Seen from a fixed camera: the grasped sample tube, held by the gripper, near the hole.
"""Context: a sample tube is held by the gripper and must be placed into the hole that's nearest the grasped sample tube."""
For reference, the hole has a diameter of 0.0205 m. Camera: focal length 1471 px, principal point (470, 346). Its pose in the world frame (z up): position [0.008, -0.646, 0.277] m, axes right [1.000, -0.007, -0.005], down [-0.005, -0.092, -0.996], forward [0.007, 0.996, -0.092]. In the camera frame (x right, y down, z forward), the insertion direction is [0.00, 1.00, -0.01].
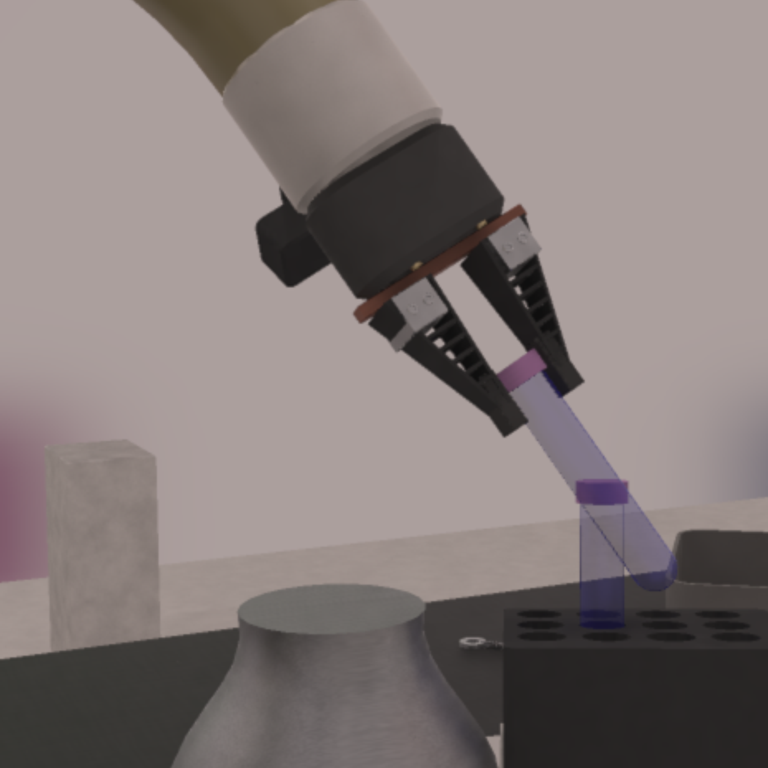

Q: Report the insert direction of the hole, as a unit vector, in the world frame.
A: [0.00, -0.10, -0.99]
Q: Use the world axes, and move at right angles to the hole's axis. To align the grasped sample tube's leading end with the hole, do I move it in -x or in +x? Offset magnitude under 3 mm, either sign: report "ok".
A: ok
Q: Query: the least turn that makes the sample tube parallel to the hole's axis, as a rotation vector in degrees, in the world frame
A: [3, 35, -3]
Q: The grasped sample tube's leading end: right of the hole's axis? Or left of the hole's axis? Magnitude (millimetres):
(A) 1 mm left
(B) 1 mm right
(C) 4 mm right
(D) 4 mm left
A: A
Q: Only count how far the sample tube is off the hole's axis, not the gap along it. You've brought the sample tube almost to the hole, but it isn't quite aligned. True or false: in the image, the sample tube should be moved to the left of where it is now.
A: False
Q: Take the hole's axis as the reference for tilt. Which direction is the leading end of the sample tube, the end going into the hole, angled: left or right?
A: right
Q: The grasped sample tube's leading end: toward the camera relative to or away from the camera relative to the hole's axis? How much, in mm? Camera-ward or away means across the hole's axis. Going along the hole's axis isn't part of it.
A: Can't tell exactly from this view: probably between 10 mm toward and 6 mm away. A closer look or another angle would help.
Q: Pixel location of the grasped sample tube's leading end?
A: (667, 587)
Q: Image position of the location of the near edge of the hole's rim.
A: (671, 641)
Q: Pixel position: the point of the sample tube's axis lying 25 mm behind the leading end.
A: (632, 537)
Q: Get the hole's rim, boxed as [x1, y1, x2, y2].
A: [646, 632, 695, 641]
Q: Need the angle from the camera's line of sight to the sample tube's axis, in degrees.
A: 81
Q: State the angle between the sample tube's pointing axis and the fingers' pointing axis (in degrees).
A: 0
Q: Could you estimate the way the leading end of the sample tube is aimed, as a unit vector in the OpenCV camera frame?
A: [0.57, 0.82, -0.05]
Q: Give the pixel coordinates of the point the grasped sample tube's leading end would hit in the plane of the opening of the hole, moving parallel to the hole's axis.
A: (667, 637)
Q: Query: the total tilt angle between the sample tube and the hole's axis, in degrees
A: 35
